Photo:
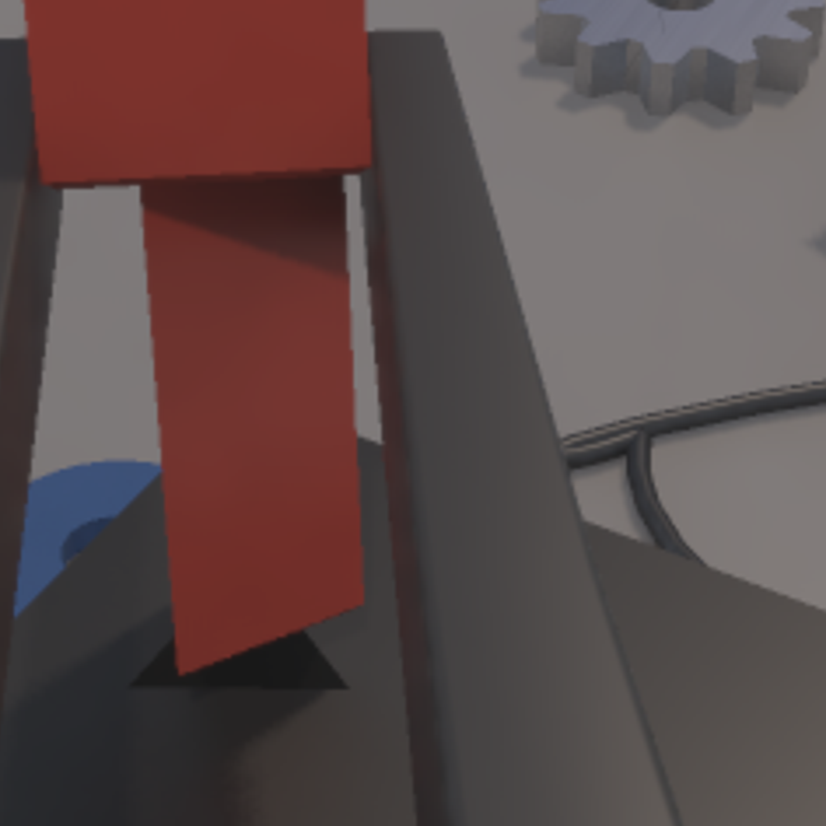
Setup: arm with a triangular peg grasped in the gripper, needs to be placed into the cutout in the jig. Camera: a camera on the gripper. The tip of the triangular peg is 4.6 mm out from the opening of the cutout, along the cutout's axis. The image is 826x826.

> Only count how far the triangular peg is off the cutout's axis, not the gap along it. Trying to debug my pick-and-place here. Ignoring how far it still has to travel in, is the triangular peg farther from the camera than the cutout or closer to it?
Closer
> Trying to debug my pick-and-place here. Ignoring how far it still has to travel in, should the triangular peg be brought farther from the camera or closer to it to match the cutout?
Farther
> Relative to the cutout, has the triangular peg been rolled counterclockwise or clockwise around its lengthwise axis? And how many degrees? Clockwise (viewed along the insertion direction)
counterclockwise, 33°
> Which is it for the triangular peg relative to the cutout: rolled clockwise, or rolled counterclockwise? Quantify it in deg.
counterclockwise, 33°
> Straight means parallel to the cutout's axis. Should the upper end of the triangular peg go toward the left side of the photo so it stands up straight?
No
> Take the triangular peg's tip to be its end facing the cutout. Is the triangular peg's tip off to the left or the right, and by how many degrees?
The right, 2°
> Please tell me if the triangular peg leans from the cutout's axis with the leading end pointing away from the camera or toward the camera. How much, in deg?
toward, 10°
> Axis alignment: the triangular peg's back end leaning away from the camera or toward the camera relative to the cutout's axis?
away
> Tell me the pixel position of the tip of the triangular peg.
(242, 617)
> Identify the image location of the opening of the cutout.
(241, 642)
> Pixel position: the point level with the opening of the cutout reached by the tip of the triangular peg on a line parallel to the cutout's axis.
(243, 658)
